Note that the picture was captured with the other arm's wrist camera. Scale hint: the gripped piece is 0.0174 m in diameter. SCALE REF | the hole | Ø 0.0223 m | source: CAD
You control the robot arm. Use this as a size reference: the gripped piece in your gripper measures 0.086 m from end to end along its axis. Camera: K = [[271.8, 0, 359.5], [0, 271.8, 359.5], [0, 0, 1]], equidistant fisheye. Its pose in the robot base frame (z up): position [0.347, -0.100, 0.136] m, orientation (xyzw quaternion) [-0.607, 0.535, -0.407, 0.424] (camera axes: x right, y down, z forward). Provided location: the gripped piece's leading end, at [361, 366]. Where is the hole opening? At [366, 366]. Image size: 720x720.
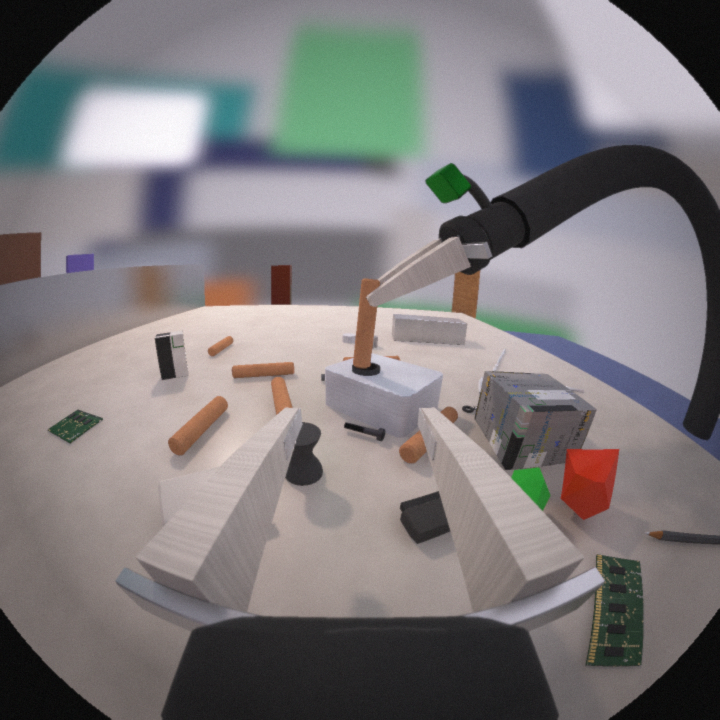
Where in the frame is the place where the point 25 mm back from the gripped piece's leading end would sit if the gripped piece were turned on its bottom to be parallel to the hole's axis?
[362, 341]
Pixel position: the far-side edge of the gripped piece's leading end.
[361, 364]
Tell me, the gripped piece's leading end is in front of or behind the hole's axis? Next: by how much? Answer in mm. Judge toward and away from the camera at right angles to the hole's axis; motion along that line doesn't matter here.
Can't tell exactly from this view: somewhere between 13 mm in front and 0 mm. I'd look again from closer, or from another side.
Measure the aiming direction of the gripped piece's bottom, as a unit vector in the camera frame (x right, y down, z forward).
[-0.11, 0.95, 0.30]
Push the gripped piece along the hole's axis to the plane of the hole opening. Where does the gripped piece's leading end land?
[361, 366]
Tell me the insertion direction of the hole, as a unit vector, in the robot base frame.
[0.00, 0.00, -1.00]
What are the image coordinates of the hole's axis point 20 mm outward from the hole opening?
[367, 347]
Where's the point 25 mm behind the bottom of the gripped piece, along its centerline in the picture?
[364, 341]
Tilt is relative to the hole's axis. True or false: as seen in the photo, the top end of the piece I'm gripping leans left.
False
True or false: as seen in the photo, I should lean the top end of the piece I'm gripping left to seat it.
True
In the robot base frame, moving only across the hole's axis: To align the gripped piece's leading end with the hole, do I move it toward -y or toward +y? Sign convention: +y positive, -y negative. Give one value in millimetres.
-5
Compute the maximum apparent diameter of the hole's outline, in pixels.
22
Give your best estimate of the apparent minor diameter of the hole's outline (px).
7
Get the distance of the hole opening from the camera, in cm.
27.3 cm
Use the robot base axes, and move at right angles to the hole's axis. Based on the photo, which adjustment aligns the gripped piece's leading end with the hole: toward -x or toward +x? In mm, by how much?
Can't tell exactly from this view: somewhere between 1 mm +x and 14 mm +x. I'd look again from closer, or from another side.
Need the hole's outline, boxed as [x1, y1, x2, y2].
[355, 362, 377, 370]
